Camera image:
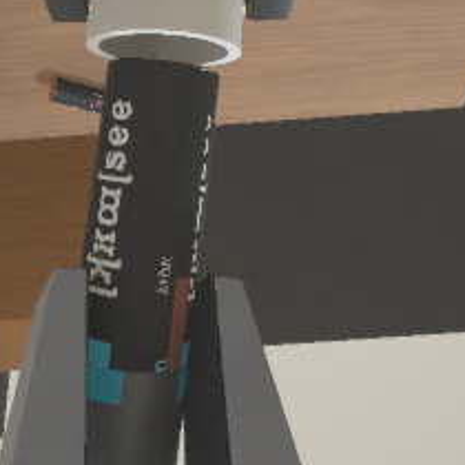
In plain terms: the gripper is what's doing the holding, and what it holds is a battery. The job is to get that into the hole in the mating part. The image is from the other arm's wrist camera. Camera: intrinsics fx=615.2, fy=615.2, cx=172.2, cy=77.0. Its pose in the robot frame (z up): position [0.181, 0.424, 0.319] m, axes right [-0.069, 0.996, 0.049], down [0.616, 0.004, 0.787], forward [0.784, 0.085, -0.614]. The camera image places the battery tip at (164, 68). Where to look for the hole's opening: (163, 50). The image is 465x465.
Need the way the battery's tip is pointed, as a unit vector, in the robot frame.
[-0.50, 0.13, -0.86]
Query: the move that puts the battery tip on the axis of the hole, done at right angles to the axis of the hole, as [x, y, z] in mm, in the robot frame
[-6.2, -0.7, 3.1]
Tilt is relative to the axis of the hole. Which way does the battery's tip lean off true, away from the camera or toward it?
Toward
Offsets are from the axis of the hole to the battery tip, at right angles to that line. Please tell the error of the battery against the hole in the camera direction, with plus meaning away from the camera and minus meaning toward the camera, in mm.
+7.0 mm
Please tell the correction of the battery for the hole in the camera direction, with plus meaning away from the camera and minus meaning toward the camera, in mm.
-7.0 mm
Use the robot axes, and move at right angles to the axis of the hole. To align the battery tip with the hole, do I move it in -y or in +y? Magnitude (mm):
-y, 0.7 mm
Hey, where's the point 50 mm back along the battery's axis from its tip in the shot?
(129, 347)
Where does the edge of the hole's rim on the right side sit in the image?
(228, 54)
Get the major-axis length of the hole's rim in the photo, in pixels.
130 px
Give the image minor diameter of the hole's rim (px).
31 px
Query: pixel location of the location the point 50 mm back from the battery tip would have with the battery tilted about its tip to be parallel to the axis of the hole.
(147, 353)
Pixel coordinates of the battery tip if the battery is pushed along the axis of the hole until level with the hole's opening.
(164, 59)
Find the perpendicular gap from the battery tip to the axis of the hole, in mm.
7.0 mm
